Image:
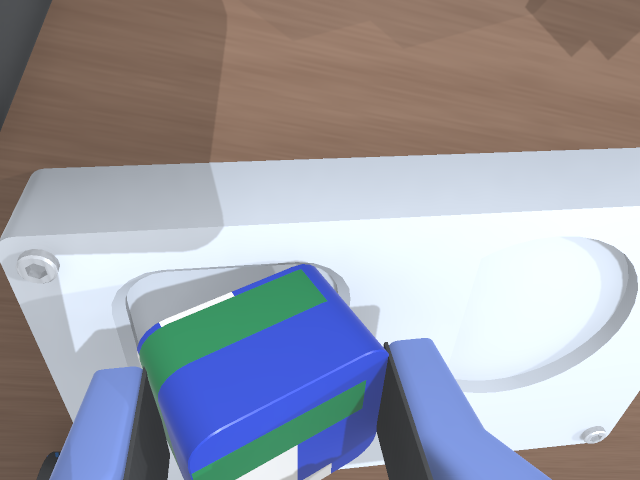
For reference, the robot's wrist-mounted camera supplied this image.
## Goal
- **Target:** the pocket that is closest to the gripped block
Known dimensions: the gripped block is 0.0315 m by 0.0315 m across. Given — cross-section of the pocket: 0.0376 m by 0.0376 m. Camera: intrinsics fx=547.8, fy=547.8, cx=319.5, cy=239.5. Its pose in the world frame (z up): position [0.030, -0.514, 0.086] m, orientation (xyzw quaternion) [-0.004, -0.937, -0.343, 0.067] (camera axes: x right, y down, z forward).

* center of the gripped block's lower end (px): (239, 352)
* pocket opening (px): (238, 346)
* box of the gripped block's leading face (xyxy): [129, 254, 319, 442]
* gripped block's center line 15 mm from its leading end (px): (281, 421)
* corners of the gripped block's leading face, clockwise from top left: (129, 332), (319, 254), (315, 366), (166, 442)
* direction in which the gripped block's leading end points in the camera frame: [-0.53, -0.58, 0.62]
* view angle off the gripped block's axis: 56°
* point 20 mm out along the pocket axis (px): (239, 444)
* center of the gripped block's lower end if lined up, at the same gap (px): (238, 377)
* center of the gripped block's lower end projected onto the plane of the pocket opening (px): (238, 322)
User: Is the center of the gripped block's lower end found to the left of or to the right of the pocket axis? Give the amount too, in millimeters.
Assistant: 0.2 mm right
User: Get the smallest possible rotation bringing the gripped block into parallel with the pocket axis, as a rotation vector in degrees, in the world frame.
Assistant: [1, 24, 0]
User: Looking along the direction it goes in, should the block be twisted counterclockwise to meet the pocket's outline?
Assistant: No.
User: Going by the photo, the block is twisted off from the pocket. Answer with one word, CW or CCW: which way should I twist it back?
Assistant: CW
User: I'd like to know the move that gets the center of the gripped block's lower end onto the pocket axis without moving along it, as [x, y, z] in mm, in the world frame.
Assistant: [0.5, 6.9, 0.0]
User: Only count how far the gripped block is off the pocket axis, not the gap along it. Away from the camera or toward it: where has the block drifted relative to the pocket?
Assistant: Toward it
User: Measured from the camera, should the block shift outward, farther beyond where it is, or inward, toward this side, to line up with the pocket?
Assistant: Outward
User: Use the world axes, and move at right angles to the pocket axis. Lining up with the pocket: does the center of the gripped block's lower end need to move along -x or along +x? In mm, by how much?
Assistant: 0.5 mm +x
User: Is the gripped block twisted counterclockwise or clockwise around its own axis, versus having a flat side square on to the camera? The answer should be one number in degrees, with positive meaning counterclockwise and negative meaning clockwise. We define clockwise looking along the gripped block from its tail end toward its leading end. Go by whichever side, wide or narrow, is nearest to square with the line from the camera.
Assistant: -14
